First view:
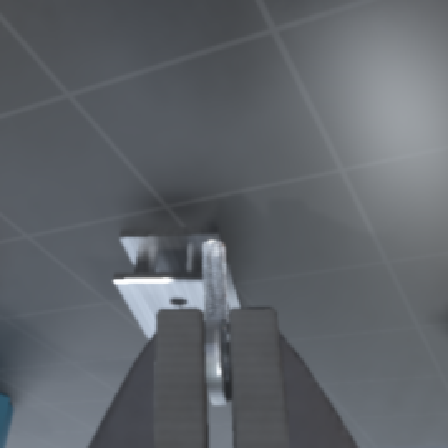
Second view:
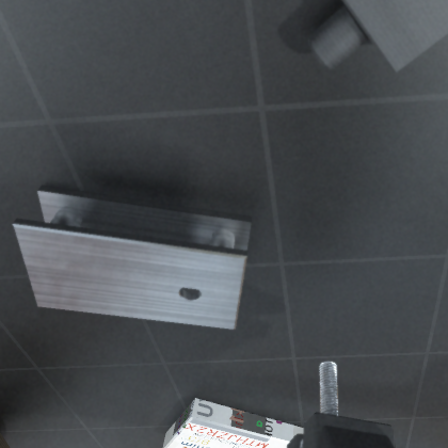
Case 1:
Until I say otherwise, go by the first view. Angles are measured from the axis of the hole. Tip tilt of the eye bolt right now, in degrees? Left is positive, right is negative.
+3.6°

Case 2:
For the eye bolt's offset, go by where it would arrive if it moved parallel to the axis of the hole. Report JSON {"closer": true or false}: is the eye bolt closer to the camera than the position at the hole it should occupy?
{"closer": true}

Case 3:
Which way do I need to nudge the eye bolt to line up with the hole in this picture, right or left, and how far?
Left, 6.4 mm

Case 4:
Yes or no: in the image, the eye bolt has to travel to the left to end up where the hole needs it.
Yes

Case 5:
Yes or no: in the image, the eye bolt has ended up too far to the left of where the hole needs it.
No
